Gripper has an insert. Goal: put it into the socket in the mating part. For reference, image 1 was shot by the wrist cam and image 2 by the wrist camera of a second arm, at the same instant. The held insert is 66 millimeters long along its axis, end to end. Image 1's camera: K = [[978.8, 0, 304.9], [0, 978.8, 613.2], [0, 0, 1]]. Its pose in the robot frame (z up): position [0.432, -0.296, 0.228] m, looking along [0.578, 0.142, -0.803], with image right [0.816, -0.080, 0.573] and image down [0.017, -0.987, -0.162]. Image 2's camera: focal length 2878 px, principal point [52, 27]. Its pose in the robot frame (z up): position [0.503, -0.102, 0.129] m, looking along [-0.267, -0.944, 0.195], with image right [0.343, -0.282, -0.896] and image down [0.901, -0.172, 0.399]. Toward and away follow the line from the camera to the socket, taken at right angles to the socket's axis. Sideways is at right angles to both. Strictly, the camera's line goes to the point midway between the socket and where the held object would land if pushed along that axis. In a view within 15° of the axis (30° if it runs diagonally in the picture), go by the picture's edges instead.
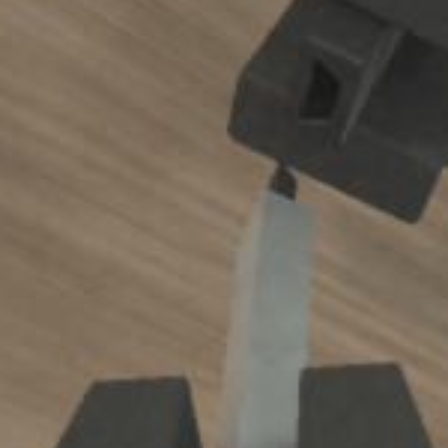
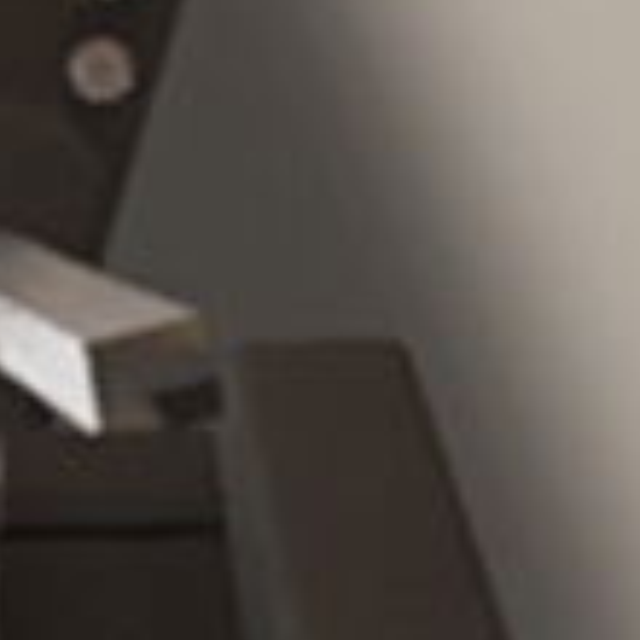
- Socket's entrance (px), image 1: [320, 97]
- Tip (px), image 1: [278, 191]
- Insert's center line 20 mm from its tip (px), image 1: [269, 299]
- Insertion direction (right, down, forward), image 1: [0.34, -0.81, 0.47]
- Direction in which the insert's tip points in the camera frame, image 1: [0.02, -0.74, 0.67]
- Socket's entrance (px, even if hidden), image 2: [108, 486]
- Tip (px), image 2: [199, 402]
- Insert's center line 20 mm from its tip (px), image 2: [86, 340]
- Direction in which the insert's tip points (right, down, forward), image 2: [0.27, 0.05, -0.96]
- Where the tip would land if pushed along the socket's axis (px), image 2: [207, 485]
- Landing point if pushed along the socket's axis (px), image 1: [309, 138]
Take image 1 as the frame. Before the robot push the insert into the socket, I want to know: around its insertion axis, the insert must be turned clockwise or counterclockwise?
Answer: Counterclockwise
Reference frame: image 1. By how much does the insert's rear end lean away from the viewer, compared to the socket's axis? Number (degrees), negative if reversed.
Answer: -20
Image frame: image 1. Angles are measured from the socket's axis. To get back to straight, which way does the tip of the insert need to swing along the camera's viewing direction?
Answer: Toward the camera
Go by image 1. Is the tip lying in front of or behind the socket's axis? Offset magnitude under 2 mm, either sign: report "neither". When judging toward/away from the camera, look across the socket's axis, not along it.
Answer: Behind
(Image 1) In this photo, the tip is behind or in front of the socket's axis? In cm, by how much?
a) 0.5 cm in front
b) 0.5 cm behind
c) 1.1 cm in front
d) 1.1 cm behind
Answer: b
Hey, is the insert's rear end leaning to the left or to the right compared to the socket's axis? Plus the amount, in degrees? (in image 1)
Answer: 11° right
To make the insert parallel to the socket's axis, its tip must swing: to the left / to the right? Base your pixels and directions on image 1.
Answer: Right
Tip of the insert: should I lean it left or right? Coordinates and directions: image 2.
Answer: Left.
